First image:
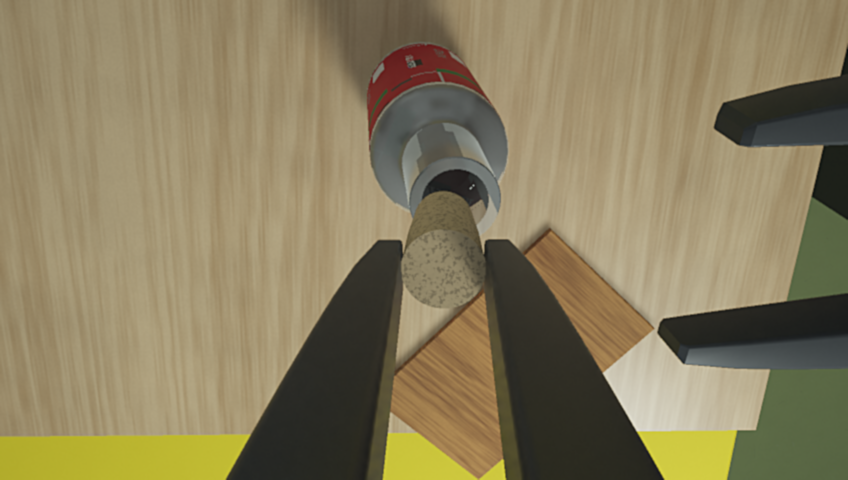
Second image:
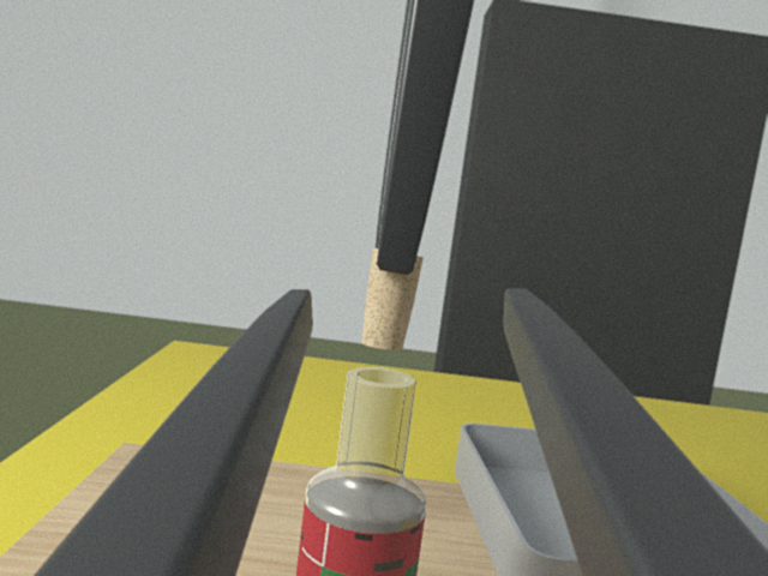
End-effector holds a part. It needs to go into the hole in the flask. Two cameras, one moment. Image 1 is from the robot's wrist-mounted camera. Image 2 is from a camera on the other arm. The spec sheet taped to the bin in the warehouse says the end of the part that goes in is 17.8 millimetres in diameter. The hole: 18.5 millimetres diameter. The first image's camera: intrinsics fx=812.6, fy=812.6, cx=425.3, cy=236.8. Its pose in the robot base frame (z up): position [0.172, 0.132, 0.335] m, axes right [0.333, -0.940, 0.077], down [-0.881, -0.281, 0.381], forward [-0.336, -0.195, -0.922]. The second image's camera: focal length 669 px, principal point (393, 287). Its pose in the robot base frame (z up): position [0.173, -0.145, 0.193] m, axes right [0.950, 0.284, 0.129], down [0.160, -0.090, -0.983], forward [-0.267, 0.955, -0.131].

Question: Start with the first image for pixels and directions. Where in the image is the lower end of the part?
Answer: (443, 219)
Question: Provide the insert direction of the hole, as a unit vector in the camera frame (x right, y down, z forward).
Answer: [-0.08, -0.38, 0.92]
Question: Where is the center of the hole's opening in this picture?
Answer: (455, 201)
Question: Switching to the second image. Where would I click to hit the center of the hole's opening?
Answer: (382, 376)
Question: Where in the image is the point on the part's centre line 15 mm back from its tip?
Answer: (389, 306)
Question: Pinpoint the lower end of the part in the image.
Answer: (382, 346)
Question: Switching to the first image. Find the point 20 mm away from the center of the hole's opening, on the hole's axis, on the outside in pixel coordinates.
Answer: (464, 228)
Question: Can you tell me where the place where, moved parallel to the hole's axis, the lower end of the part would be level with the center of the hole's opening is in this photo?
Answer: (439, 205)
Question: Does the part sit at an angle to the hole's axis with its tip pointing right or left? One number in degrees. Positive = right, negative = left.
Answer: +4.6
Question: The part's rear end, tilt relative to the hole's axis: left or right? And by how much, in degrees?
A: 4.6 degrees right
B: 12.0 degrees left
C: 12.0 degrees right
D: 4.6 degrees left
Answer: D
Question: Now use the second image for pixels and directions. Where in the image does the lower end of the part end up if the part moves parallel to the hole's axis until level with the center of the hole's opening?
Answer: (378, 373)
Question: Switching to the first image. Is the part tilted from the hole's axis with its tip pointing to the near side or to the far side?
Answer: far side
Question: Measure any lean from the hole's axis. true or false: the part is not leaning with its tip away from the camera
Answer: false
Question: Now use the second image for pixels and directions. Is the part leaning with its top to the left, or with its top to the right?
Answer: Top to the right
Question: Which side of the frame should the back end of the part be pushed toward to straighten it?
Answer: Left
